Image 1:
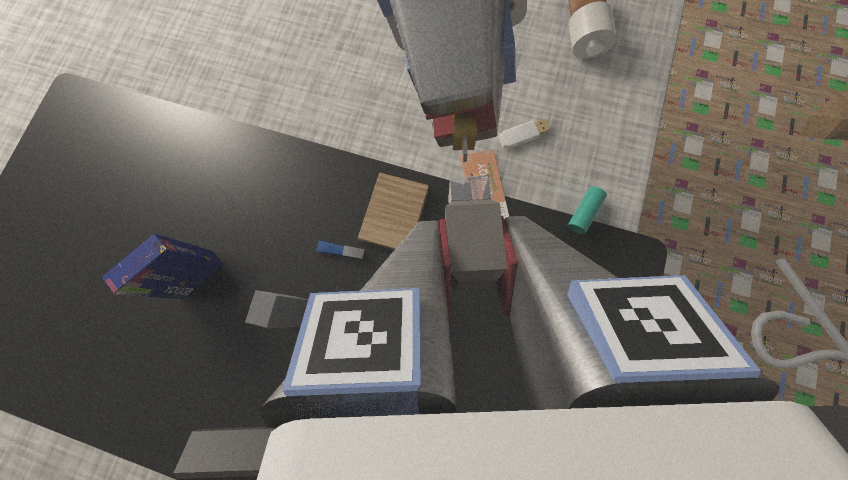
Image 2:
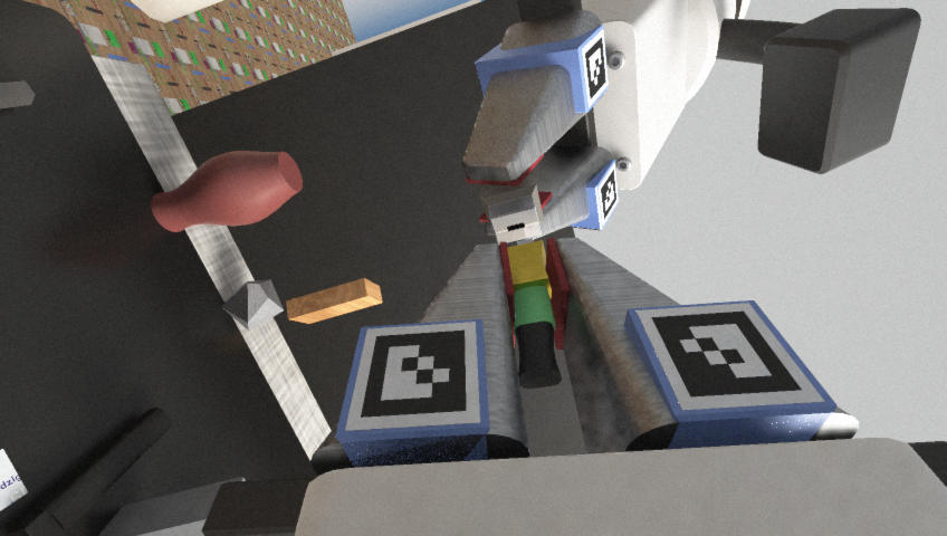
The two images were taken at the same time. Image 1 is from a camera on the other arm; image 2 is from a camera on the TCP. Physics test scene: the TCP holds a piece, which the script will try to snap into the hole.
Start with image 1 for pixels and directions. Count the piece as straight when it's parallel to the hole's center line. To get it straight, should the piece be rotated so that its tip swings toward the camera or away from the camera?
Away from the camera

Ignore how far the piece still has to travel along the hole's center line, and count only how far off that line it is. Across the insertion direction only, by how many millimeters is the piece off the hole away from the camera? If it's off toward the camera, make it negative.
-1.6 mm
